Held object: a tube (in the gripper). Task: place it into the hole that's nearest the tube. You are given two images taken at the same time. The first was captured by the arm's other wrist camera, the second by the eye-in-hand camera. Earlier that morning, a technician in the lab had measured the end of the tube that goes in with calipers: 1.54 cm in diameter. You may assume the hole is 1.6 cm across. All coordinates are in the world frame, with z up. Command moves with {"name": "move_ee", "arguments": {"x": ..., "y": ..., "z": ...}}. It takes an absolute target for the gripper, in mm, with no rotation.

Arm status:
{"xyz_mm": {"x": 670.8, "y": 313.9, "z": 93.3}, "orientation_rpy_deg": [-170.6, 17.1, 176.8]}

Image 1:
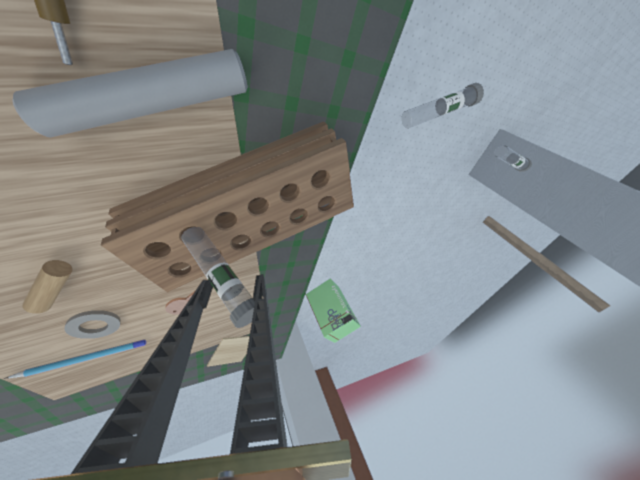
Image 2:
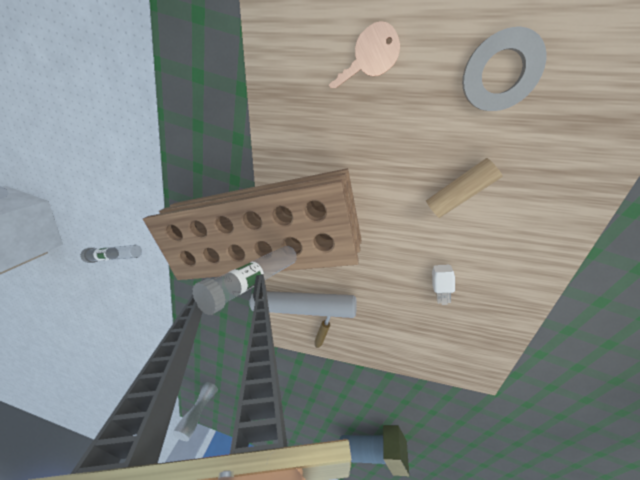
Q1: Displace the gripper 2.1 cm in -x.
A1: {"name": "move_ee", "arguments": {"x": 649.8, "y": 313.9, "z": 93.3}}
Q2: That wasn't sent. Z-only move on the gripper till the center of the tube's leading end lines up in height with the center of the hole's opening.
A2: {"name": "move_ee", "arguments": {"x": 670.8, "y": 313.9, "z": 89.2}}
